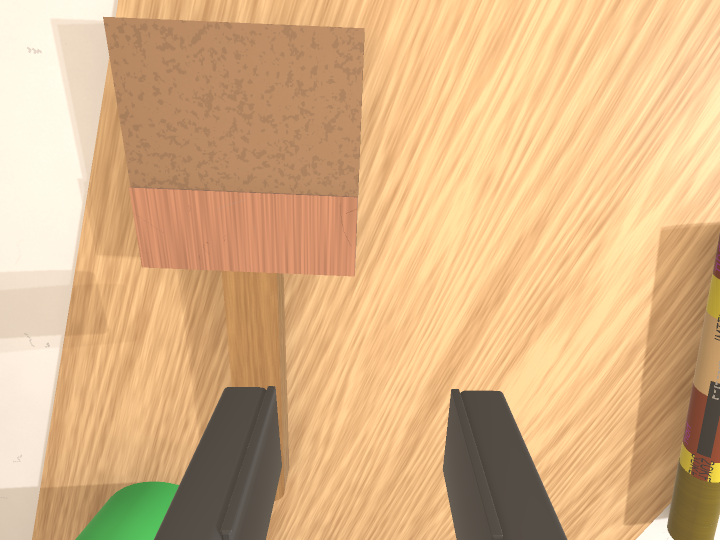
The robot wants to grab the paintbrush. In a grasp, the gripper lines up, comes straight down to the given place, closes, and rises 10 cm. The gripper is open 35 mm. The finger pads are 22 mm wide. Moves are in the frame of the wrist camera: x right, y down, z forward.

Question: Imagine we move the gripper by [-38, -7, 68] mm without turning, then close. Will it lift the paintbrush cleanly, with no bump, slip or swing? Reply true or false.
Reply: true

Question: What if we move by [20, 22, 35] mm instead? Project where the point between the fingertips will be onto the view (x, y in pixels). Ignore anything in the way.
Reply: [431, 461]

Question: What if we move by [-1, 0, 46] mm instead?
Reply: [359, 376]

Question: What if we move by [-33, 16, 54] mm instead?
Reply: [261, 419]
